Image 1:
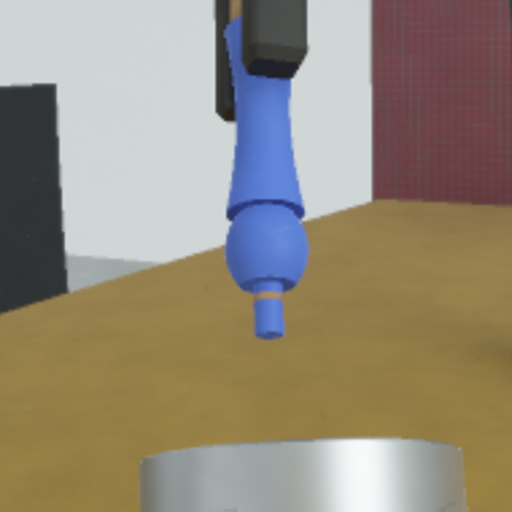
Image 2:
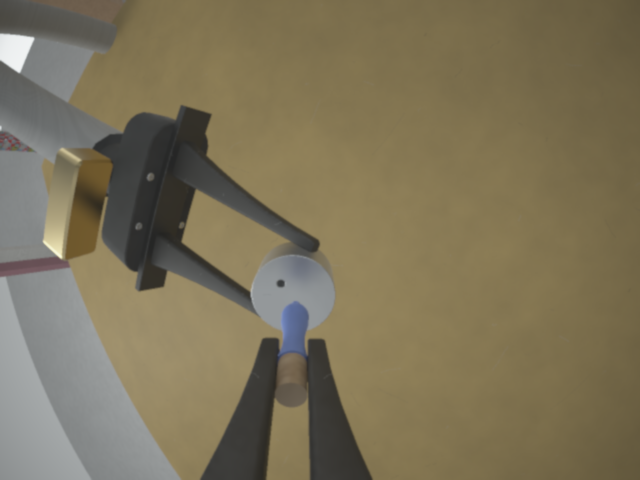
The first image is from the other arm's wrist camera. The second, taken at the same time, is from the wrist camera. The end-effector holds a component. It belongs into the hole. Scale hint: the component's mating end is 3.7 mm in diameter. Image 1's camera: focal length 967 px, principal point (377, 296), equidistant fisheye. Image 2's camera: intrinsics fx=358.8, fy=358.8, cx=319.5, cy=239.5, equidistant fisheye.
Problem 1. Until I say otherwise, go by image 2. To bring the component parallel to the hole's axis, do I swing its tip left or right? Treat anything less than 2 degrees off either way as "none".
none
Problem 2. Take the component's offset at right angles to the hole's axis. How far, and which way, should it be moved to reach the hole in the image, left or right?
8.0 mm left
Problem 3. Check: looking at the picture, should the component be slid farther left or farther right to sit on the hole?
Farther left
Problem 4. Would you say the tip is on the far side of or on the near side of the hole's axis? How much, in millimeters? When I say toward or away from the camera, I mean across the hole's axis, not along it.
1.8 mm to the far side
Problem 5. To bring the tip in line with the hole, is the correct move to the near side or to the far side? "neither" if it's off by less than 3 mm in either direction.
neither
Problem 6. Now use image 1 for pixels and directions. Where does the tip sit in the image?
(269, 335)
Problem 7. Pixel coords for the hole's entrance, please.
(266, 454)
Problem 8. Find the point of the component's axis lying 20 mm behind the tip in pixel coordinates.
(264, 190)
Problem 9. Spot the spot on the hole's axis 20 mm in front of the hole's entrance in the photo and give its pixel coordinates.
(261, 288)
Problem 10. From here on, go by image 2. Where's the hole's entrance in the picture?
(280, 283)
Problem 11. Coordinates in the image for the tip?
(295, 304)
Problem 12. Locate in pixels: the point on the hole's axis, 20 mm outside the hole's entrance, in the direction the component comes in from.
(276, 301)
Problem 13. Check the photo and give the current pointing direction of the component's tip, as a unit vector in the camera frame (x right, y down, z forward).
[-0.04, -0.25, 0.97]
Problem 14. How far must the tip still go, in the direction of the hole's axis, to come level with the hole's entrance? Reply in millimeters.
16.1 mm
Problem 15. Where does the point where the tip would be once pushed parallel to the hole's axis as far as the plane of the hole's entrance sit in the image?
(297, 290)
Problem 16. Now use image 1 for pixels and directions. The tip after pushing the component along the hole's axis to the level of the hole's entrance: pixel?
(274, 461)
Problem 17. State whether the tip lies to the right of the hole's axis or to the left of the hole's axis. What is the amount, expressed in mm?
0.9 mm right
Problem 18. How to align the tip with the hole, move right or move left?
left
